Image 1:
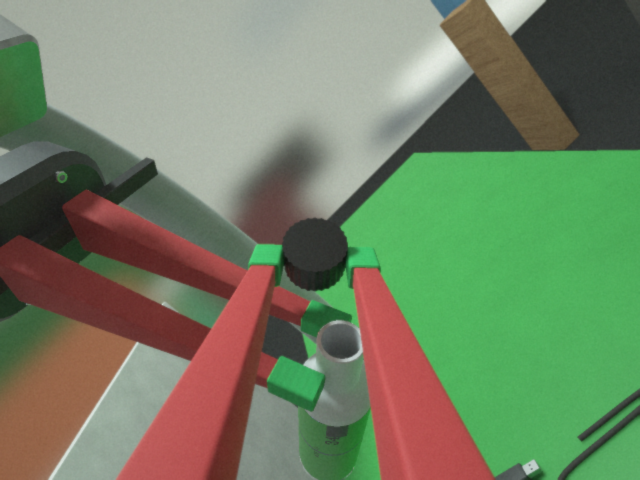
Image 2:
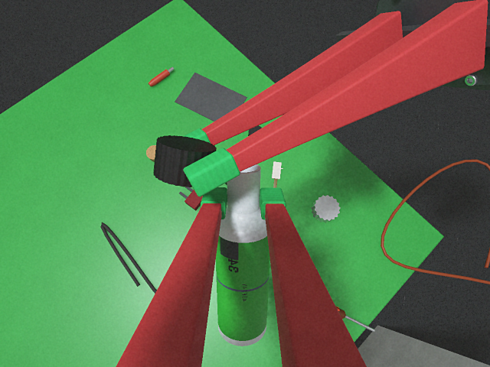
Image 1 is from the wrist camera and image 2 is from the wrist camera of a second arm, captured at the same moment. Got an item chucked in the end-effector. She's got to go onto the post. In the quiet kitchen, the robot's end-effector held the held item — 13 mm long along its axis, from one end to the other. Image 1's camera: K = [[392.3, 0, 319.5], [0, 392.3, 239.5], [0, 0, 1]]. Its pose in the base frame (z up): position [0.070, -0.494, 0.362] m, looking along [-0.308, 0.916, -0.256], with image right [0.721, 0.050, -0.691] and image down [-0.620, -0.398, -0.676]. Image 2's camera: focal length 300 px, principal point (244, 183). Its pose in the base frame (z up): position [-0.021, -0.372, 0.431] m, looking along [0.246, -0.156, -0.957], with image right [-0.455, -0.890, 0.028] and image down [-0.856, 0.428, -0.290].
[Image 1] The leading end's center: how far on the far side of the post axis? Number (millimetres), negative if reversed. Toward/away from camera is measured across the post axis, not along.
28.2

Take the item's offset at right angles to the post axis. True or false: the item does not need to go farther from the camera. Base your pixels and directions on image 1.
True

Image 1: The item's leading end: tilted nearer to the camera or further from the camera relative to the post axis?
further

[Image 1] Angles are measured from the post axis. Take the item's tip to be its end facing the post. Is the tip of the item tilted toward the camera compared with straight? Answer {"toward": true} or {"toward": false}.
{"toward": false}
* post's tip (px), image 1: (341, 340)
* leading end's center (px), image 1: (314, 264)
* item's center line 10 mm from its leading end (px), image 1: (315, 248)
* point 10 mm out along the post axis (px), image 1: (343, 321)
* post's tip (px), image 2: (243, 167)
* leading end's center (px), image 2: (182, 176)
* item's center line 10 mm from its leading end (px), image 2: (186, 151)
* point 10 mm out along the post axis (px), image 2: (243, 145)
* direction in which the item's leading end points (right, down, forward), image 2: [-0.19, 0.92, 0.33]
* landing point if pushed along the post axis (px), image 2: (183, 183)
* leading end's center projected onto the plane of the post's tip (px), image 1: (314, 270)
